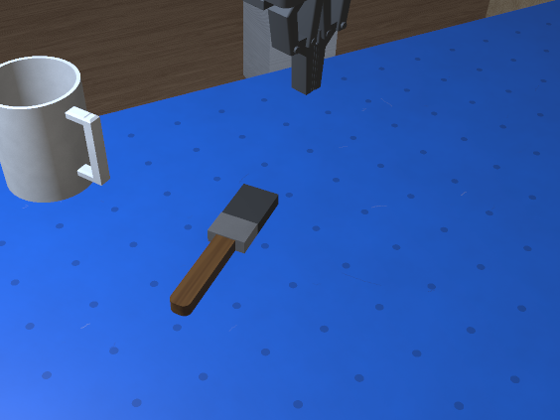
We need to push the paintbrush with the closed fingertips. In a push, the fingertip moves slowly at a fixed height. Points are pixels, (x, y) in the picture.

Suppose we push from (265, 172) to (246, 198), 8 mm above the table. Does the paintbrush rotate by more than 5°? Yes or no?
No
